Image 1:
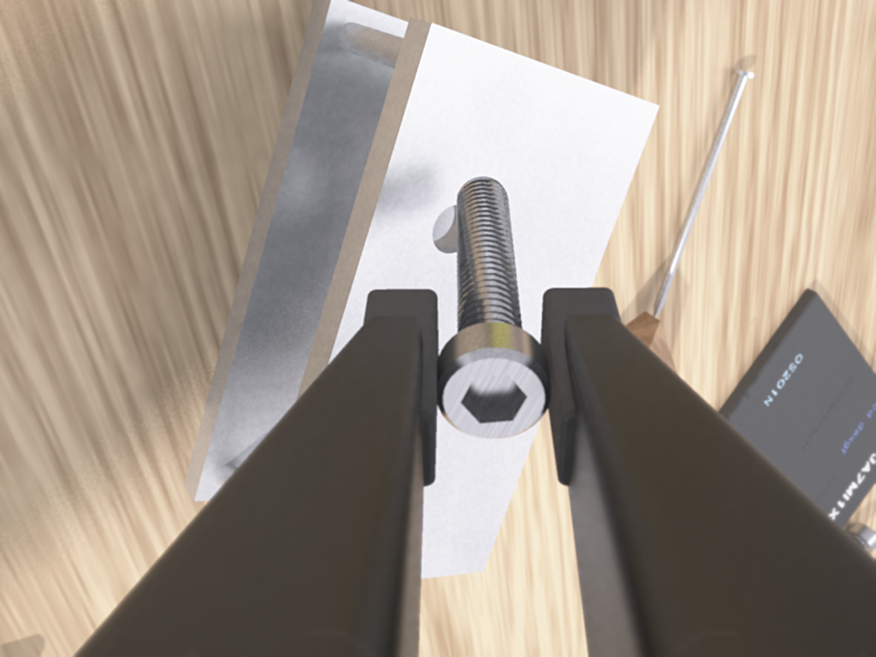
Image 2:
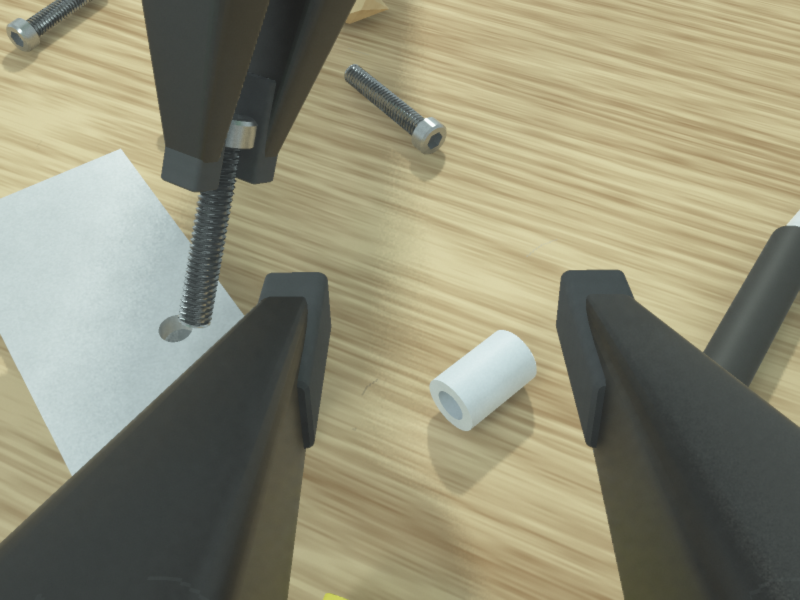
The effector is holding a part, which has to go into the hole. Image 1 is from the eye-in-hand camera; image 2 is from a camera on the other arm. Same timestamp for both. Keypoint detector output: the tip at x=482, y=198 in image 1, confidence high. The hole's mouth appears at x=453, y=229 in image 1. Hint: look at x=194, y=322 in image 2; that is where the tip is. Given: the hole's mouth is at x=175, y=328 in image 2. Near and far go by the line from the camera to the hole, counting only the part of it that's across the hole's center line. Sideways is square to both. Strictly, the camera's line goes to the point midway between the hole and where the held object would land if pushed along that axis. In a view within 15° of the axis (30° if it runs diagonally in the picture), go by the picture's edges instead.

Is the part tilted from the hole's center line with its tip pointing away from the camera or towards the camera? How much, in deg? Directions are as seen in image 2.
25° towards
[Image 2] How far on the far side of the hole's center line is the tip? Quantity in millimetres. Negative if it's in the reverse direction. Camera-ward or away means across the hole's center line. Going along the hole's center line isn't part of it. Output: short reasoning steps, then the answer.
Image 2: tip at x=194, y=322, hole at x=175, y=328
Image 1: tip at x=482, y=198, hole at x=453, y=229
Let g be the gap along the axis, d the offset away from image 2's camera, and s the offset to the right in image 2
s ≈ 4.6 mm
In image 2 it looks 0.1 mm out along the axis: 0.62 g + 0.78 d - 0.01 s = 0.1
In image 1 it looks -6.1 mm across the axis (down is positive): 1.0 d + 0.05 s = -6.1
Solving: g = 8.2 mm, d = -6.3 mm
Answer: -6.3
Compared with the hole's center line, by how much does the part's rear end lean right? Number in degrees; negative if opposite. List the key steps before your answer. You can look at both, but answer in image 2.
Tip at x=194, y=322
30 mm back along its center line: x=214, y=201
If it were straight, that would be at x=166, y=236
The difference has a component of 59.4 px right
At about 4.71 px/mm, that's 59.4 / 4.71 = 12.6 mm
Its rear end leans asin(12.6 / 30) = 25° that way, so its tip points left
Answer: 25
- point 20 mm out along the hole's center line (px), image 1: x=530, y=272
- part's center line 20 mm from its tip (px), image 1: x=486, y=263
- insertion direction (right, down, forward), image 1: [-0.55, -0.39, 0.74]
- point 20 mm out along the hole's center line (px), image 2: x=157, y=277
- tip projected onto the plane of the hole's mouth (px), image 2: x=200, y=341
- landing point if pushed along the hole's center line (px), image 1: x=452, y=183
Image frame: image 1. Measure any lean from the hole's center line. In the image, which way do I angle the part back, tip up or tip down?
Tip down
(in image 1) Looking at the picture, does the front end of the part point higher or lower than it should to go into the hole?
higher
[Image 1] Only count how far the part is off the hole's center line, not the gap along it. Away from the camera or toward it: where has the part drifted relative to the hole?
Toward it
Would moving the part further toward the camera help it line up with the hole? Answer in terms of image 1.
No
